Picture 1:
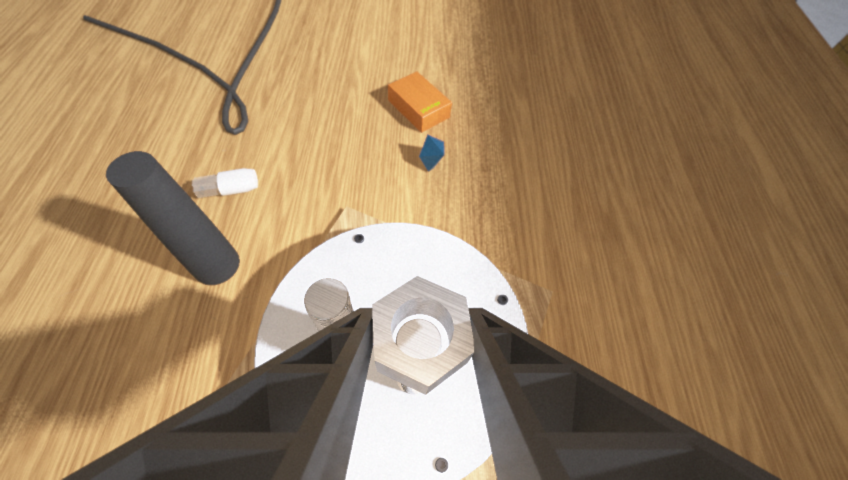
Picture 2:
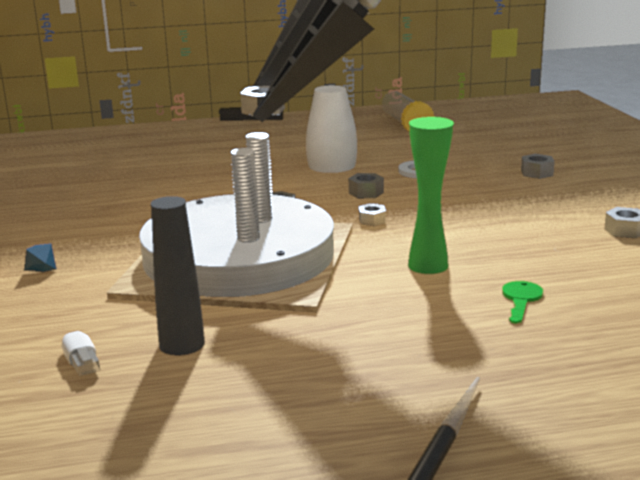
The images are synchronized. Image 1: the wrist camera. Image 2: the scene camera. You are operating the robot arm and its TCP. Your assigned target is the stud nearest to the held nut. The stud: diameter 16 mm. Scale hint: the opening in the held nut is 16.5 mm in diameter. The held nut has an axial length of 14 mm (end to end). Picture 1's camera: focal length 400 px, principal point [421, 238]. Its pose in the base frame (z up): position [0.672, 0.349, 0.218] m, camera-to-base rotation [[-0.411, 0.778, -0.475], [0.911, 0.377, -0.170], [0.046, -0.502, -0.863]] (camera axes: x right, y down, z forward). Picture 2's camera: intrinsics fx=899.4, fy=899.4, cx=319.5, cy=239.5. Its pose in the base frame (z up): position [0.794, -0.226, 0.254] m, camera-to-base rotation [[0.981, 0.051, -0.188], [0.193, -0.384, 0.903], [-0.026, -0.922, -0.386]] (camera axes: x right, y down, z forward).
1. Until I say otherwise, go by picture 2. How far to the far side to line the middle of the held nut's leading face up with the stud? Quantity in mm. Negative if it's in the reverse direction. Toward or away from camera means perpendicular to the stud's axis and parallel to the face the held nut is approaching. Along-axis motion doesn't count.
-0.5
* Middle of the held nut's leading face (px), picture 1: [420, 341]
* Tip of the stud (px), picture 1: [418, 340]
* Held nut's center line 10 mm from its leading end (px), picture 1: [421, 331]
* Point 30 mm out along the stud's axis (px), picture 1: [423, 308]
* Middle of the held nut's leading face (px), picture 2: [263, 111]
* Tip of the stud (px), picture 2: [257, 135]
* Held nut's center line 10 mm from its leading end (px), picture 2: [262, 96]
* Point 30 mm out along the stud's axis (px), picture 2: [254, 91]
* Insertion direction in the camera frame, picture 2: [0.03, 0.92, 0.39]
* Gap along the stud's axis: 16.7 mm
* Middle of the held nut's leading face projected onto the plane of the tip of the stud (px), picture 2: [264, 135]
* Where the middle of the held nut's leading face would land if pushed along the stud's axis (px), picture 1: [417, 355]
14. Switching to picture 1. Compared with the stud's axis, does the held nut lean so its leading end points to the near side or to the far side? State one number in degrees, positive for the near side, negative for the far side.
0
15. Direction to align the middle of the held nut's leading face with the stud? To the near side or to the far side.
Far side
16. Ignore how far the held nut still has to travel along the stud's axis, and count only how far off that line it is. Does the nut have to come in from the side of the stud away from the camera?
No
